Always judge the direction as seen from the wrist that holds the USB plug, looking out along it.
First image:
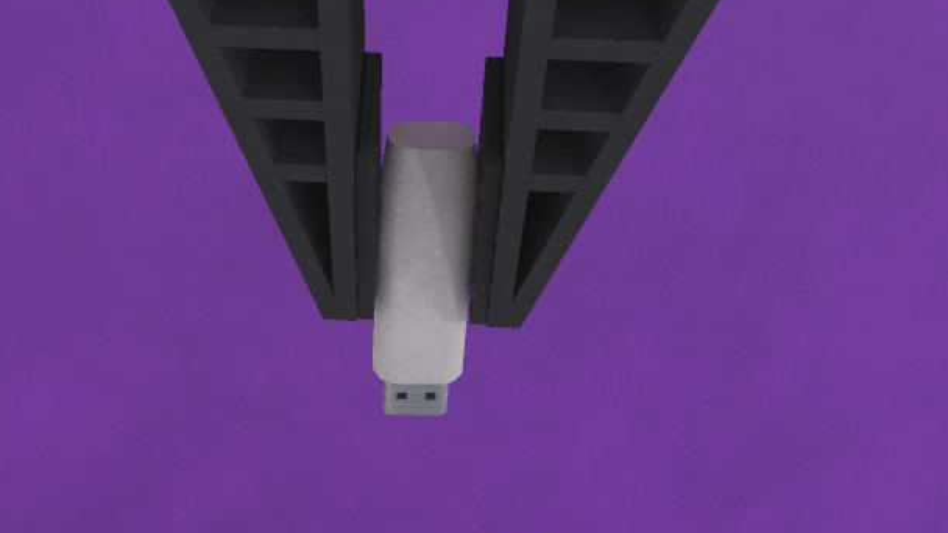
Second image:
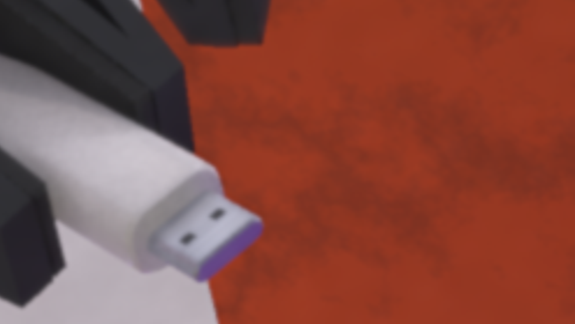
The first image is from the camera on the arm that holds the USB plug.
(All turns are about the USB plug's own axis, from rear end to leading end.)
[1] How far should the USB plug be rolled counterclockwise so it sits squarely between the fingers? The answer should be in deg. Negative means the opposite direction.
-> -4.6

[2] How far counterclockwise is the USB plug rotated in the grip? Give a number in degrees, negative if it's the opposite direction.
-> 4.6
